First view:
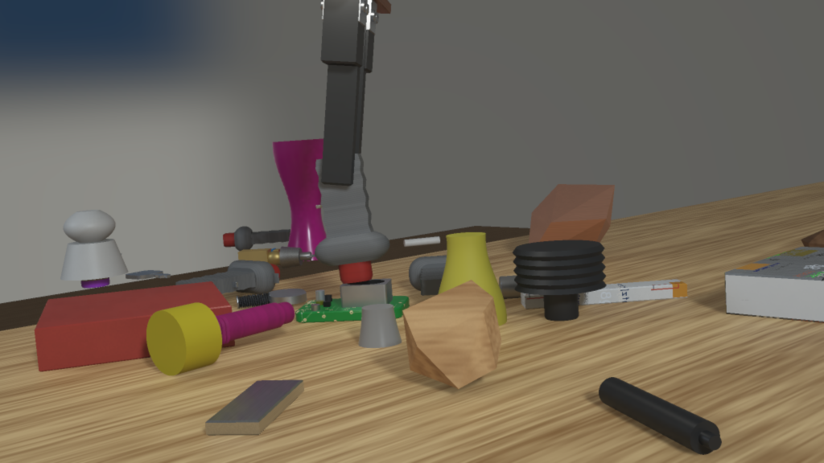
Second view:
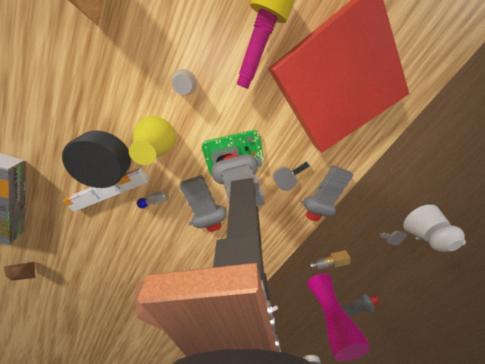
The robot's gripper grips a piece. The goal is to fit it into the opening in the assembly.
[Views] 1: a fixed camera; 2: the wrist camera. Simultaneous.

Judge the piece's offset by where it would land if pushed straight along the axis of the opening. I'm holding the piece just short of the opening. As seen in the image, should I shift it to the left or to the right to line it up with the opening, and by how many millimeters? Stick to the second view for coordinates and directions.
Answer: To the left, 4.5 mm

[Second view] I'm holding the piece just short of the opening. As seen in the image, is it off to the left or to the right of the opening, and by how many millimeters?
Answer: To the right, 4.5 mm

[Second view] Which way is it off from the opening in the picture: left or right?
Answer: Right

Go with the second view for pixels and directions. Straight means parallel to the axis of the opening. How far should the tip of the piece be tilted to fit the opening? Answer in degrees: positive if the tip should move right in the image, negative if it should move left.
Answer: +5.1°

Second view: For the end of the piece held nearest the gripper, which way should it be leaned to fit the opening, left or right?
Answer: left

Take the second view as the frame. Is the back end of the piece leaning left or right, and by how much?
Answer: Right, 5.1°
